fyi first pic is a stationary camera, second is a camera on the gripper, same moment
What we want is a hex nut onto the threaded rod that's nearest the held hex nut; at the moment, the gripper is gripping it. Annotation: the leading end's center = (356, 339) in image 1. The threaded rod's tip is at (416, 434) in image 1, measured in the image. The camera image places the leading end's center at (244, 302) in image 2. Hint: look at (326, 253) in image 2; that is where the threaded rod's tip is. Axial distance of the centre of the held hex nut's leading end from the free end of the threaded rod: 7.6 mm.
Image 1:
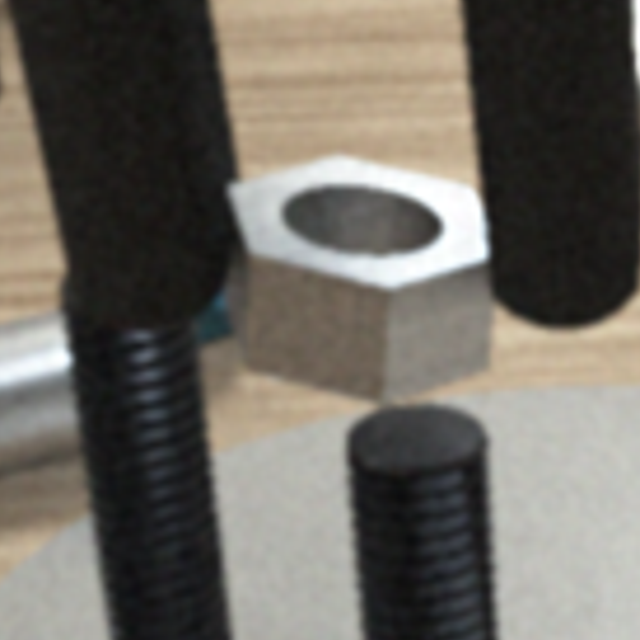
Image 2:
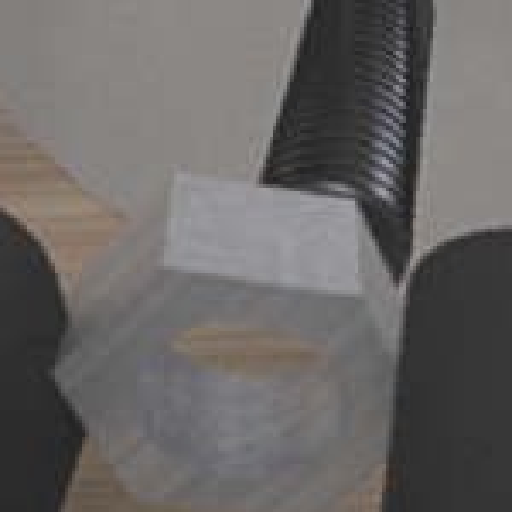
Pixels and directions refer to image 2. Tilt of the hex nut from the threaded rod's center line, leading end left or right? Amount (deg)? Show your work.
Leading end at (244, 302)
10 mm back along its center line: (240, 402)
If it were straight, that would be at (218, 401)
The difference has a component of 21.4 px right
At about 17.27 px/mm, that's 21.4 / 17.27 = 1.2 mm
Its rear end leans asin(1.2 / 10) = 7° that way, so its leading end points left
Final answer: 7° left

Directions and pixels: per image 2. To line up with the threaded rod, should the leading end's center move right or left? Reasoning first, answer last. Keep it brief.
Leading end at (244, 302), threaded rod at (326, 253)
Gap along the axis ≈ 7.6 mm
Pushed straight on, it lands at (262, 237)
Its miss has a component of 65.7 px left
Scale that way ≈ 14.56 px/mm
Offset = 65.7 / 14.56 = 4.5 mm
Final answer: Right
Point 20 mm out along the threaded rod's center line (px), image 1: (400, 198)
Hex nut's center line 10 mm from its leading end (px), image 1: (363, 222)
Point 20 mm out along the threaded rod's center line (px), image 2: (289, 446)
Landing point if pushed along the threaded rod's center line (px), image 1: (363, 426)

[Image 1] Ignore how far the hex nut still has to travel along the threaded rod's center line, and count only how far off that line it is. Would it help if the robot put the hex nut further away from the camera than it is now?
No

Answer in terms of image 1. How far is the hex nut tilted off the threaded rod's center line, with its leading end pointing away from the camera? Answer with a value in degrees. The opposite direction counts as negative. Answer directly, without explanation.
1
